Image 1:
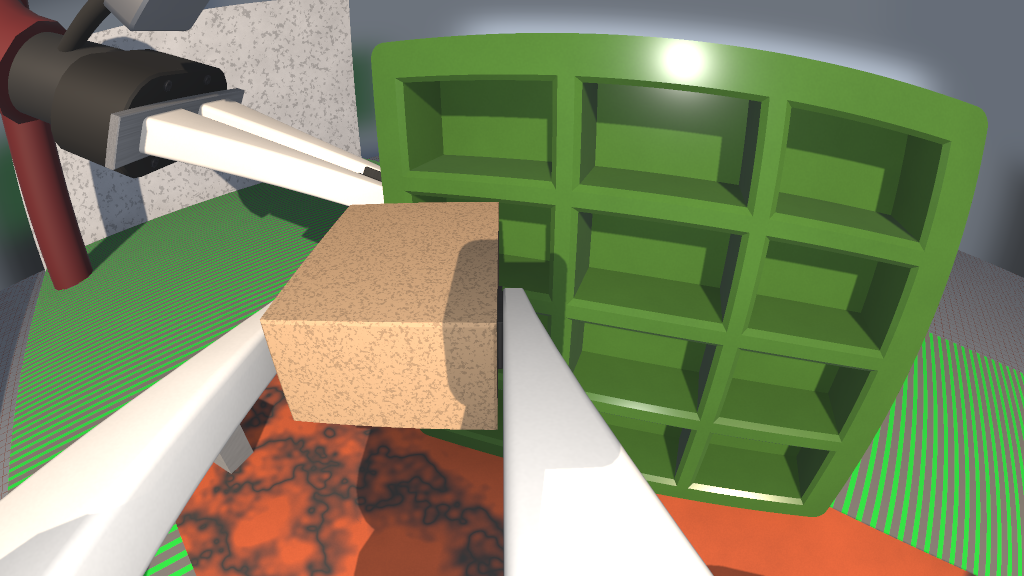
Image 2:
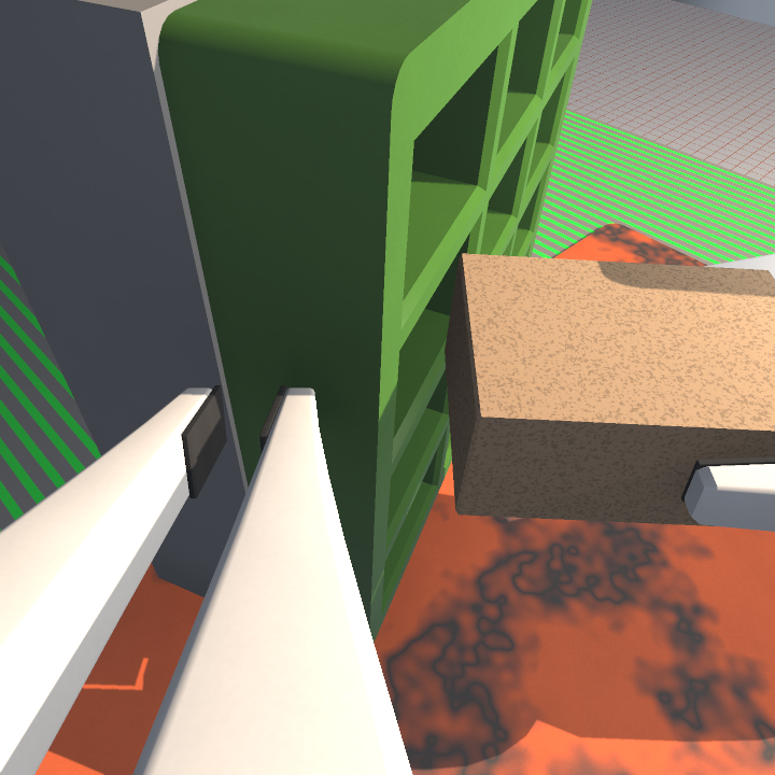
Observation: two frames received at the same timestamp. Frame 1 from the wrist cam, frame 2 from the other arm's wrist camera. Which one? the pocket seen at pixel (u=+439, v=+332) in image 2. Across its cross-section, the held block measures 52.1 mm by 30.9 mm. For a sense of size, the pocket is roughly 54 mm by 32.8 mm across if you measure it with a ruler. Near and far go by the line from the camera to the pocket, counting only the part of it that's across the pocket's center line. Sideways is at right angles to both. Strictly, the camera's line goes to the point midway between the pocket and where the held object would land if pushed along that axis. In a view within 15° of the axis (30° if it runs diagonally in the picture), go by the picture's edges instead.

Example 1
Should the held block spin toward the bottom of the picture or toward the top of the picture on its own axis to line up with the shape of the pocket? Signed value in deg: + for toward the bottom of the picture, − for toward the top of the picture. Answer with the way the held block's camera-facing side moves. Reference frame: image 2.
1
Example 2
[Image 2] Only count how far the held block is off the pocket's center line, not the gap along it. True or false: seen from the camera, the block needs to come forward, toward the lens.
False
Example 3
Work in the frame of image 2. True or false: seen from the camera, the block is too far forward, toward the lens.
True
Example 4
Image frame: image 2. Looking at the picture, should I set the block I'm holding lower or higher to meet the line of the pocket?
higher
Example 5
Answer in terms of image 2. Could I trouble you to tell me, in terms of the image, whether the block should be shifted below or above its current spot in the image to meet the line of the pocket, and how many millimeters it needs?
Above, 9 mm
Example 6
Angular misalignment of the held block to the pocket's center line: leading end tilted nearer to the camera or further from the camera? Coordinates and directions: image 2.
Nearer
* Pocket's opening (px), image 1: (476, 245)
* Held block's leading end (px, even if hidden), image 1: (425, 242)
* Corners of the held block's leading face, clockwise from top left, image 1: (353, 205), (496, 203), (497, 279), (363, 279)
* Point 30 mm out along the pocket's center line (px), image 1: (437, 281)
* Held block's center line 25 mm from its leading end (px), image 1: (414, 275)
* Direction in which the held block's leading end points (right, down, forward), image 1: [0.00, -0.49, 0.87]
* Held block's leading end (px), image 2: (457, 377)
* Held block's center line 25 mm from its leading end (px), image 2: (568, 382)
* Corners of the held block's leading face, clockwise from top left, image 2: (459, 257), (476, 416), (455, 510), (444, 350)
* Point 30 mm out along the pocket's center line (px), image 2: (559, 368)
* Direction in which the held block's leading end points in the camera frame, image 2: [-1.00, -0.05, -0.02]
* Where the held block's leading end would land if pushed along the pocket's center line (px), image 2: (417, 364)
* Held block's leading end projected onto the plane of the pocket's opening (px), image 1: (438, 233)
